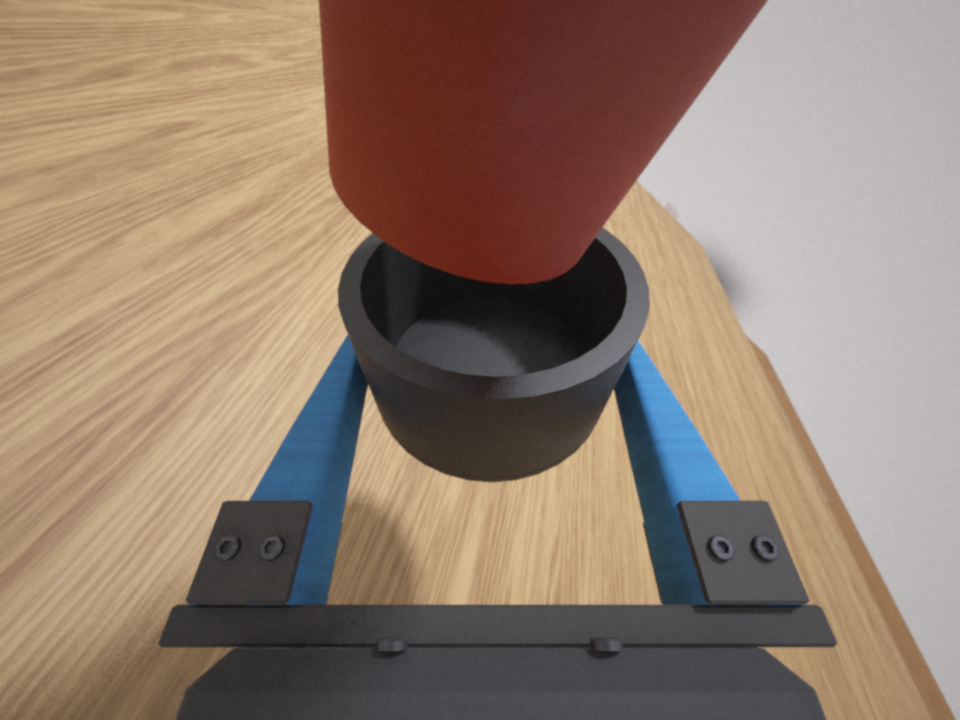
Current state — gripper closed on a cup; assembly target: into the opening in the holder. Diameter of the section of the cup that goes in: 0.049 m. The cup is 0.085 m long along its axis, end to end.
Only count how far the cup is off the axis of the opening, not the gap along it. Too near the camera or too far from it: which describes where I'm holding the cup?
Too near the camera.

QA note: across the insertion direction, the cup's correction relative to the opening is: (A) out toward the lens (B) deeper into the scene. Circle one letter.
B

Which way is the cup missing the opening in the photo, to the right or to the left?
It's missing it to the left.

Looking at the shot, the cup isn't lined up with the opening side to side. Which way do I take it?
Right

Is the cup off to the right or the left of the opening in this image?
The left

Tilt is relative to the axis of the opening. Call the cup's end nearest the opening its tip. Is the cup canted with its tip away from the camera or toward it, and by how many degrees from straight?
Tip away from the camera, 2°

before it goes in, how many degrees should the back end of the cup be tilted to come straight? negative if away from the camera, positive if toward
-2°

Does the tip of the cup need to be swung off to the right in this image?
Yes.

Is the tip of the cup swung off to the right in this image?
No.

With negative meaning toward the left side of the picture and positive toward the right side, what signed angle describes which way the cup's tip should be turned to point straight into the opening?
+18°
